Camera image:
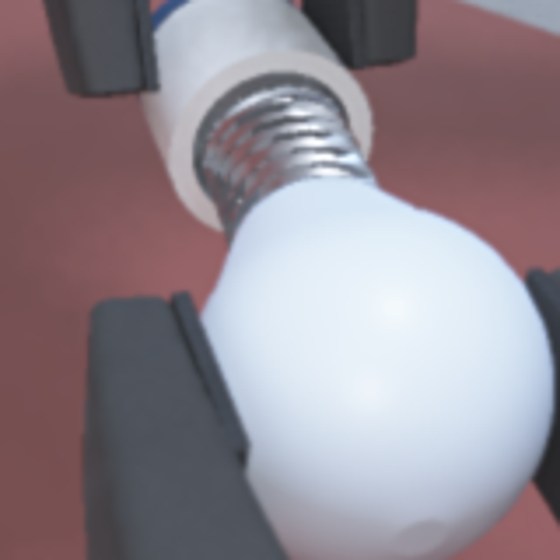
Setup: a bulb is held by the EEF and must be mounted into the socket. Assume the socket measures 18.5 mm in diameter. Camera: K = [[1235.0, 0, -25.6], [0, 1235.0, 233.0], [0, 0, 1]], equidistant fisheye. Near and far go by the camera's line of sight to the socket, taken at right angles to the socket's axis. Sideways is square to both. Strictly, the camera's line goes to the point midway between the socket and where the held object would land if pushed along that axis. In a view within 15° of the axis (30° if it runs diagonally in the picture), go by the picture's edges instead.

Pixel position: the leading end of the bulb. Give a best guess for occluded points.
[276, 147]
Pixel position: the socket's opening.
[272, 147]
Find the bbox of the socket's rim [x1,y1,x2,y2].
[191, 71, 351, 218]
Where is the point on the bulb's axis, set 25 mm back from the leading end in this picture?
[335, 300]
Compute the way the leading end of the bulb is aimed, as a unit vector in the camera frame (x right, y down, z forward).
[-0.04, -0.63, 0.78]
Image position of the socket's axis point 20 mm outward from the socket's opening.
[329, 246]
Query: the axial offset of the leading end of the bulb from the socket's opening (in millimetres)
1
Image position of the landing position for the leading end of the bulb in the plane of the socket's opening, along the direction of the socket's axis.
[273, 142]
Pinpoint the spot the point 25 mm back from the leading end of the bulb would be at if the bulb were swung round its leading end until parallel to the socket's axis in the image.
[349, 276]
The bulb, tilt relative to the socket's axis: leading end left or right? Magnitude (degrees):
5.2 degrees right
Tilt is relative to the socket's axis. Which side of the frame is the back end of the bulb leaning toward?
Left
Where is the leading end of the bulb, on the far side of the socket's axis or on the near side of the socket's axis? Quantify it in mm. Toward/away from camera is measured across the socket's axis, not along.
0 mm
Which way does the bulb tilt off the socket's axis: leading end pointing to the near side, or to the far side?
near side
